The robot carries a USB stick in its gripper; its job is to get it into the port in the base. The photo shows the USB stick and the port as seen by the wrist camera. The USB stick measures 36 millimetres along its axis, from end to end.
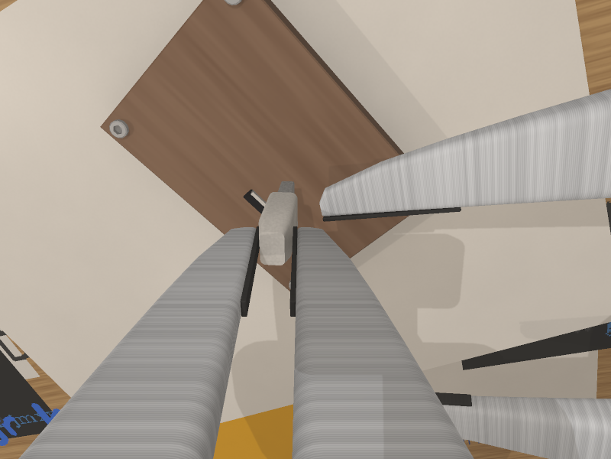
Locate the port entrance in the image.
(258,203)
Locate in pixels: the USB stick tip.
(288,196)
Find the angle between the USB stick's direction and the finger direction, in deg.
6
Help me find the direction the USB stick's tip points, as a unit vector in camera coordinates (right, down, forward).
[0.10, -0.47, 0.88]
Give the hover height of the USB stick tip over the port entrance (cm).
1.16
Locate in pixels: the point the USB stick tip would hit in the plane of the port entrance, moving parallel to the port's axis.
(291,183)
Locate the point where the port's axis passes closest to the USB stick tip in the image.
(254,217)
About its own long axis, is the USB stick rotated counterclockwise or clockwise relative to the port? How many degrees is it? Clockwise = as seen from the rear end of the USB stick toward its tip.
44 degrees clockwise
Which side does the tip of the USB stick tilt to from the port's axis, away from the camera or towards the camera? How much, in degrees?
1 degree away
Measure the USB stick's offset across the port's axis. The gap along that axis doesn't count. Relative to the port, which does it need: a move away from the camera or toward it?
away
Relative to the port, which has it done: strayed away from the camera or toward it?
toward
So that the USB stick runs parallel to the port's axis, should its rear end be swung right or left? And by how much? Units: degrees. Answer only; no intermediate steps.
2 degrees right
